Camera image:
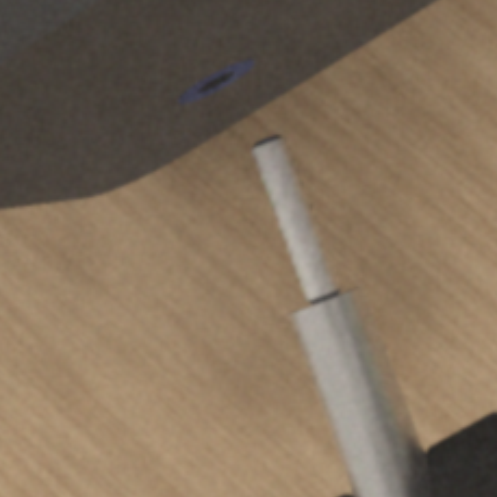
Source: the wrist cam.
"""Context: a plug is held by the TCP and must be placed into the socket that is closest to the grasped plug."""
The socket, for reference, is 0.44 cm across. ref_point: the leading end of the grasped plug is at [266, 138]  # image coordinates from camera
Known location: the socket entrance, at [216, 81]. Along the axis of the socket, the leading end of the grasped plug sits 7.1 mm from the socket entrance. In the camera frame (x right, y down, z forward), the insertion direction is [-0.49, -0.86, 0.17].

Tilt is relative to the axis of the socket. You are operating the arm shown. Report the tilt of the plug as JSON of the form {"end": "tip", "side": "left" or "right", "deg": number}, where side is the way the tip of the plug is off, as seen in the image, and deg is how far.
{"end": "tip", "side": "right", "deg": 8}

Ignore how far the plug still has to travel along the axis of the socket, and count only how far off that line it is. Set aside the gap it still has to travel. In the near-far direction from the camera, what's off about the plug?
It's too far from the camera.

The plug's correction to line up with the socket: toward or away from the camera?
Toward

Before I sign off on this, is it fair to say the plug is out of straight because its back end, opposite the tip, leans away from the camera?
Yes

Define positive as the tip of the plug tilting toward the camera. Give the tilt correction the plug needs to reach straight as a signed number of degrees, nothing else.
-4

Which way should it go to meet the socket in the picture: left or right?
Left

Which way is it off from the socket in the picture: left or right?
Right
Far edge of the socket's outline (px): [218, 85]
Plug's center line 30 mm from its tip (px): [365, 409]
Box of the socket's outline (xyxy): [197, 71, 235, 92]
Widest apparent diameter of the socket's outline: 42 px
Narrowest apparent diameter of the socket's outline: 8 px
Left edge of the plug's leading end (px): [254, 143]
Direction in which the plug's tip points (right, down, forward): [-0.35, -0.93, 0.12]
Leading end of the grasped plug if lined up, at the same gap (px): [248, 141]
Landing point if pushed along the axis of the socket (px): [235, 81]
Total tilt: 9°
